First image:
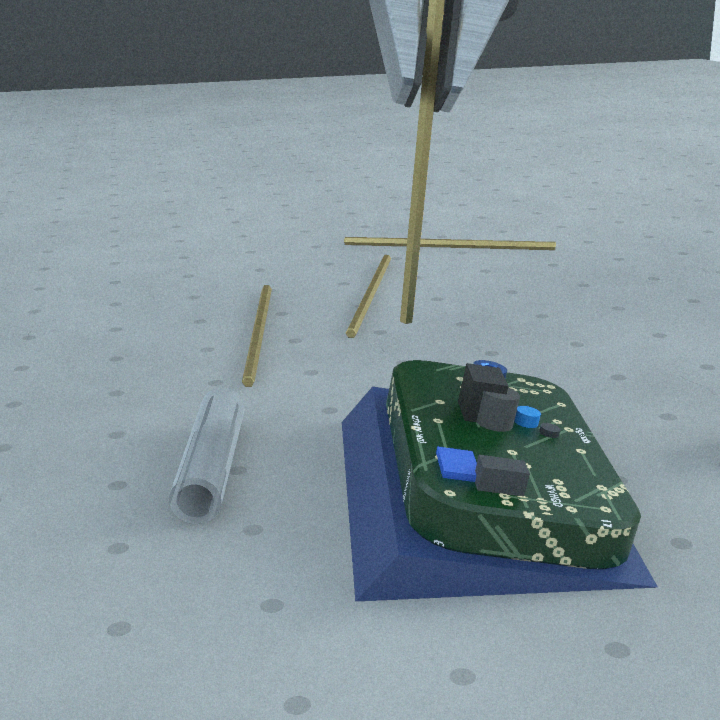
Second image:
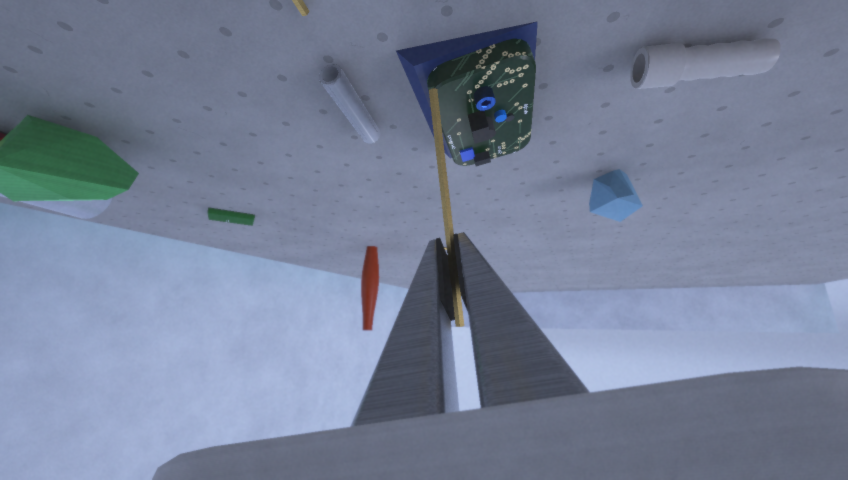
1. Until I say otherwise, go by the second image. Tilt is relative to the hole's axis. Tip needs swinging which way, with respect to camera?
Away from the camera.
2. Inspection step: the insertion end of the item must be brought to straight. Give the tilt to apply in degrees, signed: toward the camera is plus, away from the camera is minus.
-12°
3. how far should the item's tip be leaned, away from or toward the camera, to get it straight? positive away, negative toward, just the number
+12°
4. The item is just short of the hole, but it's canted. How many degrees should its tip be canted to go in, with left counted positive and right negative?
+7°
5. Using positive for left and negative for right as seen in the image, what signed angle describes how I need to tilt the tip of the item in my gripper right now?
7°
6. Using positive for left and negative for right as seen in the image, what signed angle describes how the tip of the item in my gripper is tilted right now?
-7°
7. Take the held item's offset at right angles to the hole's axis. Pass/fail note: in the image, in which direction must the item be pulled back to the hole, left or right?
Right
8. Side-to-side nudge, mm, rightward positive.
16.5 mm
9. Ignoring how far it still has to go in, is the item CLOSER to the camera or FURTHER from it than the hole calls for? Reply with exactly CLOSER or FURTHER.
CLOSER
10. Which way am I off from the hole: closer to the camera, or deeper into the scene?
Closer to the camera.
